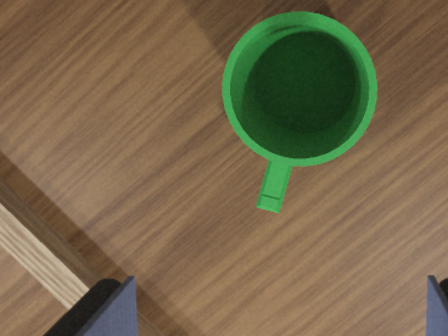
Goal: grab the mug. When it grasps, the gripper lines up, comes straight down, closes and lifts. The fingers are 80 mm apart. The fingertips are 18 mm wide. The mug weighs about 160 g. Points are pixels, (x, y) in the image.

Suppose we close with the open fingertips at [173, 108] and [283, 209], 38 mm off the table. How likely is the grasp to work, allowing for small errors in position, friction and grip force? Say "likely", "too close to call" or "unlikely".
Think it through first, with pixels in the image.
Way in: clear.
The fingers overlap it by 26 mm from their tips.
Width at the pads: 13 mm
Once gripped, the pads press on it head-on.
Weight: about 160 g
Center of mass: [300, 96], 52 mm horizontally from the middle of where it's gripped
The pads can hold that.
Answer: likely
